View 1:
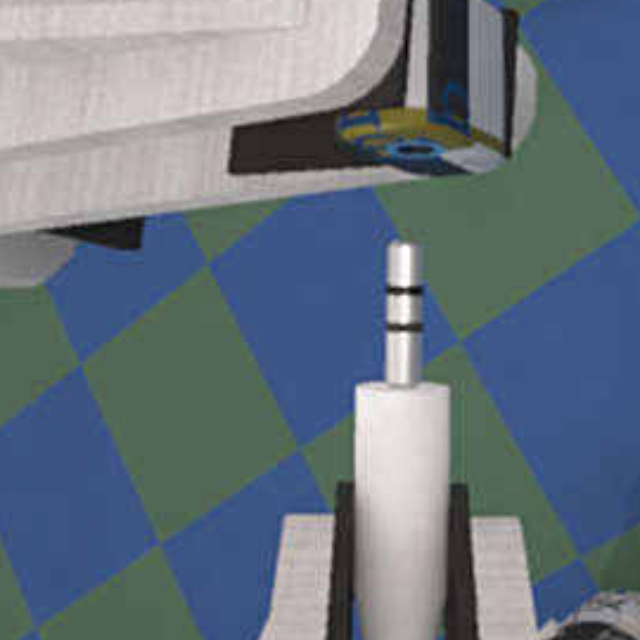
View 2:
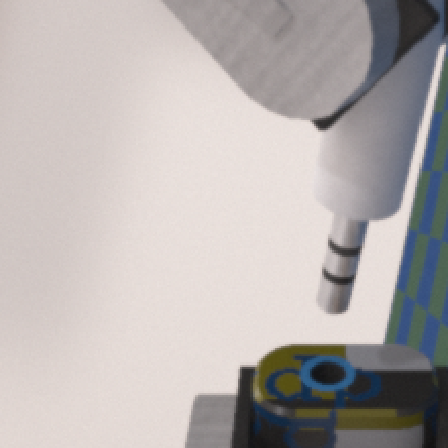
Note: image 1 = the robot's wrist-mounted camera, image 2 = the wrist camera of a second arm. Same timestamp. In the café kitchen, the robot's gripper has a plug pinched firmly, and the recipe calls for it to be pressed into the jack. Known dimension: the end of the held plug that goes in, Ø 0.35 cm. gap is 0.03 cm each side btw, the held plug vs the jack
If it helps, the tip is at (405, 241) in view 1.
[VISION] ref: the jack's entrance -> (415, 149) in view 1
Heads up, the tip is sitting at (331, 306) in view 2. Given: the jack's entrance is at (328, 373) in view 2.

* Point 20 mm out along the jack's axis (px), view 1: (413, 353)
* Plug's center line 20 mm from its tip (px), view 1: (402, 451)
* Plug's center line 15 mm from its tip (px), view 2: (358, 184)
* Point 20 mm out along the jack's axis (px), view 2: (328, 205)
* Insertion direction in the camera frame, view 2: [0.00, 0.95, 0.32]
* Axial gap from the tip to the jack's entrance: 9.1 mm
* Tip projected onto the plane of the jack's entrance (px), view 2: (331, 380)
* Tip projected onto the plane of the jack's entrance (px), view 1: (407, 152)

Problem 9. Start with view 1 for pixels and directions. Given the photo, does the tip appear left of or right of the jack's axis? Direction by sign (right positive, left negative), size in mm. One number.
-0.9

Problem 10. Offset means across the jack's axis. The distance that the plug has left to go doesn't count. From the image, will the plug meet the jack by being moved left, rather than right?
No

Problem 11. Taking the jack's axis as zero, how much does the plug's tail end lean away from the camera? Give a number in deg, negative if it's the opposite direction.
+12

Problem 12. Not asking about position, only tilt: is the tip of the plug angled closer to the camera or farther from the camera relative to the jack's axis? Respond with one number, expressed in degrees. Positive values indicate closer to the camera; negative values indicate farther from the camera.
+12

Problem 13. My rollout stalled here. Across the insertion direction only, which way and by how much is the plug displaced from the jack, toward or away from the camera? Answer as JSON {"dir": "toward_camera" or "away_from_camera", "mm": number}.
{"dir": "away_from_camera", "mm": 1.0}

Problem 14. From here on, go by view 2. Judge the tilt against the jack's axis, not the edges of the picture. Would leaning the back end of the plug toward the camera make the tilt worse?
Yes

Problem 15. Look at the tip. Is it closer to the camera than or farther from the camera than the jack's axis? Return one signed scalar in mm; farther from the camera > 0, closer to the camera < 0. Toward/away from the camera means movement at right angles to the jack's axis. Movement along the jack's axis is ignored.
-1.3

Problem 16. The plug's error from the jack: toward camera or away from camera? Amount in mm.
Toward camera, 1.3 mm.
